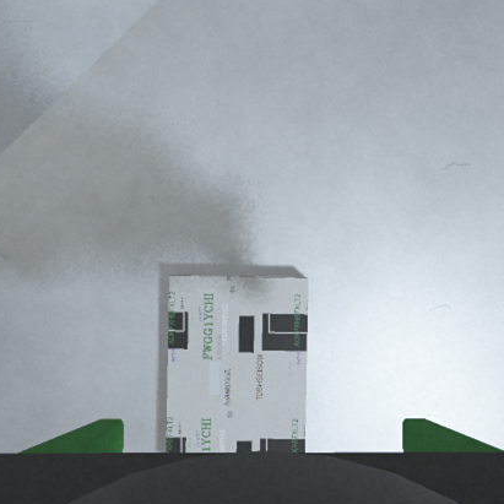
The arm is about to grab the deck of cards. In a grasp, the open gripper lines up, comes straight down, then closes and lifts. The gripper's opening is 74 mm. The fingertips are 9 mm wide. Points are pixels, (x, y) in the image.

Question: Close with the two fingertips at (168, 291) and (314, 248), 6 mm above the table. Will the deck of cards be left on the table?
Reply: Yes.
